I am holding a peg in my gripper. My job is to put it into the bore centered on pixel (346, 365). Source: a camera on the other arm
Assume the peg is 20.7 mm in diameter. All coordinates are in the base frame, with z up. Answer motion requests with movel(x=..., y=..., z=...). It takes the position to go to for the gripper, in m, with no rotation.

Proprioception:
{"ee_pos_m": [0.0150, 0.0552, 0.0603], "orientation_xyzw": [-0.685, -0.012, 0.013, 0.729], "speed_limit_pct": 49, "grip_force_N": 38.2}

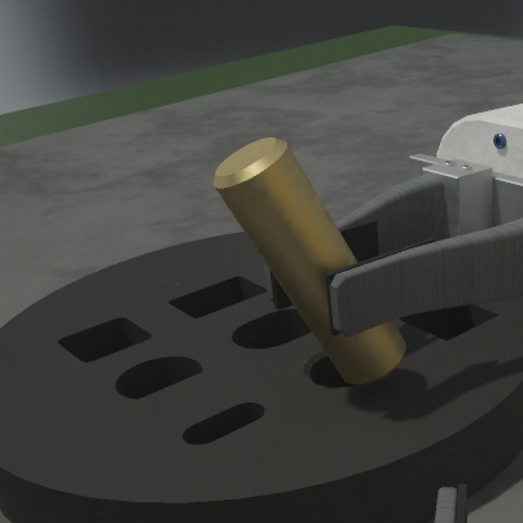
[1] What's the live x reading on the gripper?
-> 0.0150
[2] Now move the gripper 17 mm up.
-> movel(x=0.0150, y=0.0552, z=0.0773)
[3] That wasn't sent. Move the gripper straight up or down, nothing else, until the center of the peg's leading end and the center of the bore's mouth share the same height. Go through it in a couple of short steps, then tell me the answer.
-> Now at [0.0150, 0.0552, 0.0603]
Move by [0.0000, 0.0000, -0.0079]
x: 0.0150 + 0.0000 = 0.0150
y: 0.0552 + 0.0000 = 0.0552
z: 0.0603 - 0.0079 = 0.0524
So: movel(x=0.0150, y=0.0552, z=0.0524)
